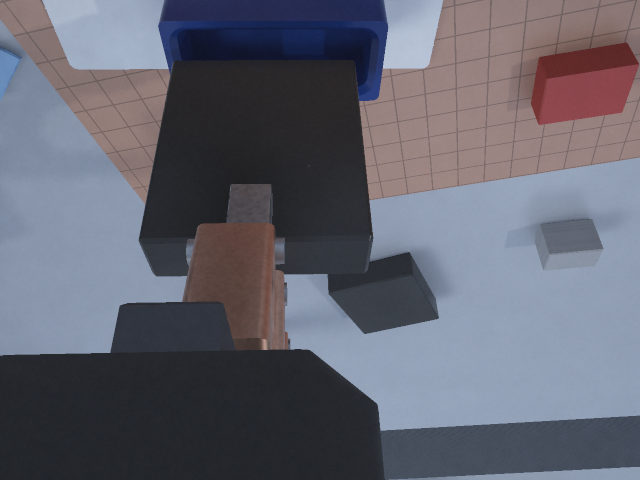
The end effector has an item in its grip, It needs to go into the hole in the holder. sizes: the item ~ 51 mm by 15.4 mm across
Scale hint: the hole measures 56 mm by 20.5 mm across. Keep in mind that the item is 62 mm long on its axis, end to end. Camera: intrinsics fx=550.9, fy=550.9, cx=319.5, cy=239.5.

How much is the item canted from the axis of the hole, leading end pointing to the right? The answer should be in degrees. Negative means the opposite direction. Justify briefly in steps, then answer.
Leading end at (265, 80)
30 mm back along its center line: (262, 156)
If it were straight, that would be at (262, 156)
The difference has a component of 0.1 px to the right
At about 3.88 px/mm, that's 0.1 / 3.88 = 0.0 mm
Its rear end leans asin(0.0 / 30) = 0° that way
So: 0

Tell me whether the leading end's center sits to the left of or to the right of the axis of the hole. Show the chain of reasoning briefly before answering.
Leading end at (265, 80), hole at (276, 63)
Gap along the axis ≈ 6.6 mm
Pushed straight in, it lands at (266, 65)
Its miss has a component of 9.4 px to the left
Scale that way ≈ 3.39 px/mm
Offset = 9.4 / 3.39 = 2.8 mm
So: Left

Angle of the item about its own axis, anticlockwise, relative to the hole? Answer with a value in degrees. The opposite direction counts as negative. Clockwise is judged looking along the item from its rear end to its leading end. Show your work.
Across its leading end, its midline runs from (180, 80) to (350, 80)
Matched to the hole, that would run from (180, 80) to (350, 80)
So it's rolled about 0°
So: 0

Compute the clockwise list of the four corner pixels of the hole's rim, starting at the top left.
(174, 33), (373, 33), (367, 90), (187, 91)

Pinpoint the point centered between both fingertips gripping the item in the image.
(255, 220)

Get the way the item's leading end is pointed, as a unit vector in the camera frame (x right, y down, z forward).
[-0.03, -0.82, 0.57]

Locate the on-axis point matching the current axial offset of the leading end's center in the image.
(275, 78)

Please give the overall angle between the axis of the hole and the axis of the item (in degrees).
0 degrees
